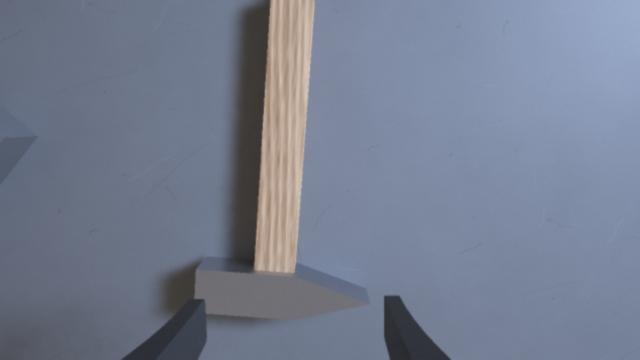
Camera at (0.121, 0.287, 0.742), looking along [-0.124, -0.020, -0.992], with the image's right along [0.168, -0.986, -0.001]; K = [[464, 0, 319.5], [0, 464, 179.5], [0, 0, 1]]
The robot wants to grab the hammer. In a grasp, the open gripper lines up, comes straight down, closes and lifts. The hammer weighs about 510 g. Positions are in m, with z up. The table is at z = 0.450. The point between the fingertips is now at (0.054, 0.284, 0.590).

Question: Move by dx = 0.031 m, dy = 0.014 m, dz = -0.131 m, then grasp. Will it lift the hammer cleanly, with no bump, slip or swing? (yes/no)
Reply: no

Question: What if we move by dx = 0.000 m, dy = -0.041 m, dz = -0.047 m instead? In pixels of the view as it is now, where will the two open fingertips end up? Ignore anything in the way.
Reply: (322, 288) and (459, 286)

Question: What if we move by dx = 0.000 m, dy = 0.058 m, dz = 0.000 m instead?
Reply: (37, 291) and (216, 288)

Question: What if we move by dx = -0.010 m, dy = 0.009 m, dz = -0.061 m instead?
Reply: (215, 281) and (343, 279)

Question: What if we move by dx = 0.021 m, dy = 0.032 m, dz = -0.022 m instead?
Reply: (143, 229) and (303, 226)
